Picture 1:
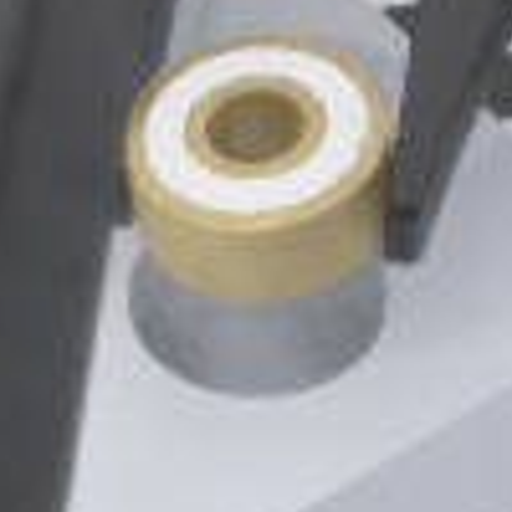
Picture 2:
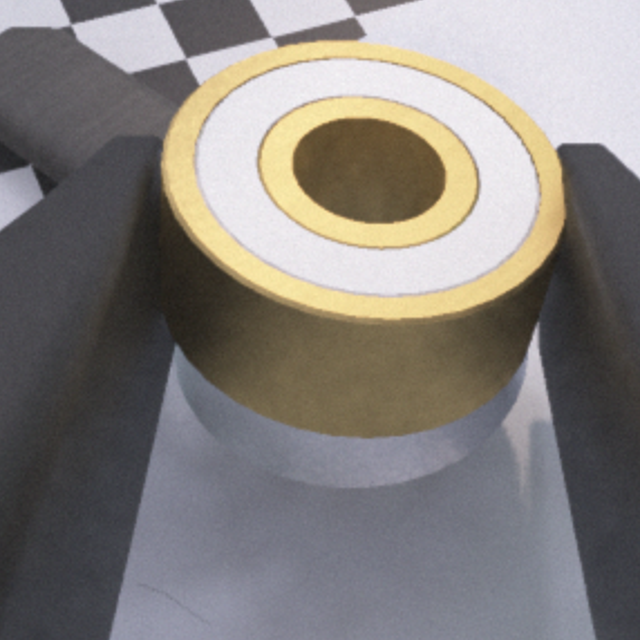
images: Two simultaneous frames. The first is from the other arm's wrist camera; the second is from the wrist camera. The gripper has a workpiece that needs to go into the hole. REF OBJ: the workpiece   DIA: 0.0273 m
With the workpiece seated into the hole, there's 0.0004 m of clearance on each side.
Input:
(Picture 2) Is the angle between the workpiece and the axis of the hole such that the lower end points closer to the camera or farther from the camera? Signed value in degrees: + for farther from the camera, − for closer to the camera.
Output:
-1.9
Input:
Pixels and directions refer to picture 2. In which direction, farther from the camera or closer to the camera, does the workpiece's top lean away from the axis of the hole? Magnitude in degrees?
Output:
1.9 deg farther
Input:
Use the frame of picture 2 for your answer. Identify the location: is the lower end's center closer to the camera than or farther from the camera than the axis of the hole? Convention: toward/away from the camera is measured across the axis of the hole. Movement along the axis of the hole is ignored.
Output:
closer
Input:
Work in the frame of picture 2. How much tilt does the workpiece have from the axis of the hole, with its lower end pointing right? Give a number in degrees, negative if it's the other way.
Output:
-6.4
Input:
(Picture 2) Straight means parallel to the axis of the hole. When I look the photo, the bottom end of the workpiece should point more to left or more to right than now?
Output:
right
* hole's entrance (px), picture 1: [258, 294]
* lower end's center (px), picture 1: [267, 201]
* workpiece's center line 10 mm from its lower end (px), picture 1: [257, 136]
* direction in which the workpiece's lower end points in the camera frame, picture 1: [0.05, 0.71, 0.71]
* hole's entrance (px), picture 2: [351, 341]
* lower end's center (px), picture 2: [349, 288]
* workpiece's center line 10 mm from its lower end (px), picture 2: [366, 186]
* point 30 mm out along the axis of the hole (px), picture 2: [353, 39]
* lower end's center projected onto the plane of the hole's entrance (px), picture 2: [349, 380]
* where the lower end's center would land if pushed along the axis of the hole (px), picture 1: [265, 267]
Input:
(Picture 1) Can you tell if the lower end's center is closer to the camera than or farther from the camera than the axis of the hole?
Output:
farther
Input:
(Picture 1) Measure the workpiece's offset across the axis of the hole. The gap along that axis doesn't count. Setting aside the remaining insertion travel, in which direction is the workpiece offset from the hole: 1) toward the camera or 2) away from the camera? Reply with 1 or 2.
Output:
2
